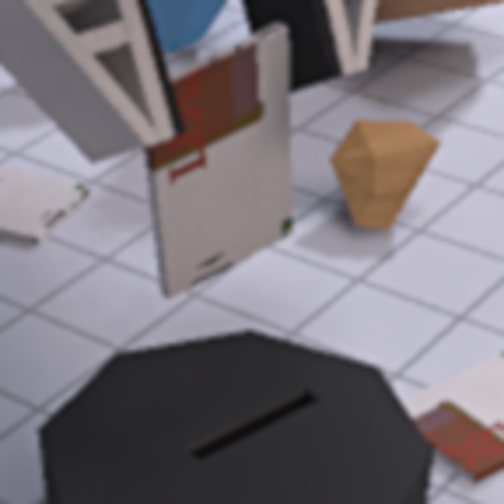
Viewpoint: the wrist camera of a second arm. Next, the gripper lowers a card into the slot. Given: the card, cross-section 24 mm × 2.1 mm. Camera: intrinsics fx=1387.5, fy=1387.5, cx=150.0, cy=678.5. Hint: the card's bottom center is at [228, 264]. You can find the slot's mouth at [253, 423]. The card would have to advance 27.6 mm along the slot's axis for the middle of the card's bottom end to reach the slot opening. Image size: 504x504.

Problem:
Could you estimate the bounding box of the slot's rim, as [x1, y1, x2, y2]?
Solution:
[188, 390, 317, 458]

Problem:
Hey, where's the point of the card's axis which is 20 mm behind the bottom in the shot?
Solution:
[219, 141]

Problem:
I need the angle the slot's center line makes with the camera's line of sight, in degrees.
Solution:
53.2

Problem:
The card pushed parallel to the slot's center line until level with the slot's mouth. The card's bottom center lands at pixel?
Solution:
[227, 413]

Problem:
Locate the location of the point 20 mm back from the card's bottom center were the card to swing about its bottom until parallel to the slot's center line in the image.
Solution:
[229, 136]

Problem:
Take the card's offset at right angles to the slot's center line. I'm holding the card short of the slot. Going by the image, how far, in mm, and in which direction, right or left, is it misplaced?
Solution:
4.4 mm, left

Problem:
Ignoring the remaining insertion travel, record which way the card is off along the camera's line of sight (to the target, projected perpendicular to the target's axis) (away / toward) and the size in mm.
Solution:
Away, 2.6 mm

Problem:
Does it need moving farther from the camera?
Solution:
No.

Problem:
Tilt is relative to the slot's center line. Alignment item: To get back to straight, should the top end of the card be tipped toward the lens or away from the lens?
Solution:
The top end should be tipped 3.0° away from the lens.

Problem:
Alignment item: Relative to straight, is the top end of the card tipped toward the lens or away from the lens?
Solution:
The top end is tipped 3.0° toward the lens.

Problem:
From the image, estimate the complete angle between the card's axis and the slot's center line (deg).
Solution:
4.9
